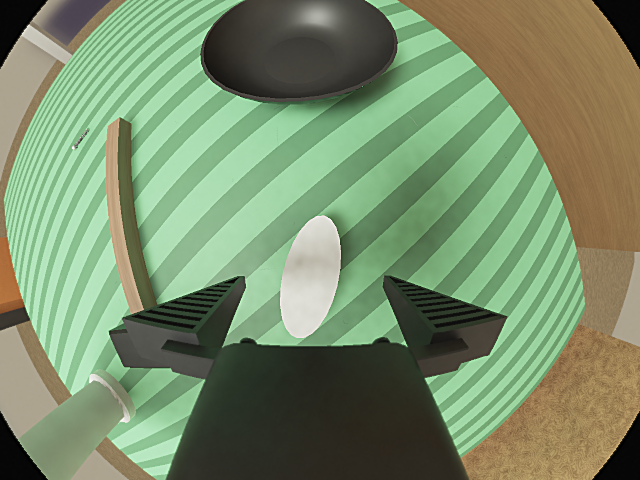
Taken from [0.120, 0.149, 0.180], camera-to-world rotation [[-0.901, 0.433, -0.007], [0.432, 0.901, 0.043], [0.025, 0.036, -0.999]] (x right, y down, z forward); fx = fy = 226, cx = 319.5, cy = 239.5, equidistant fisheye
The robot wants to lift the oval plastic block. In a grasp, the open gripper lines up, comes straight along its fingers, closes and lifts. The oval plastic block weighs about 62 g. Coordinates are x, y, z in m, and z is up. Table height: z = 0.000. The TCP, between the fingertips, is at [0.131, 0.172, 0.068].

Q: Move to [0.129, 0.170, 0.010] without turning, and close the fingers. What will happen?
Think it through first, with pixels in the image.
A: Open fingertips: [268, 262] and [361, 261]
Their height above the table: 0.010 m
Way in: clear.
The fingers overlap it by 0.015 m from their tips.
Width at the pads: 0.040 m
Once gripped, the pads press on it about 5° from head-on.
Weight: about 62 g
Center of mass: [310, 277]
The pads can hold that.
Answer: It's held firmly, and lifts cleanly.
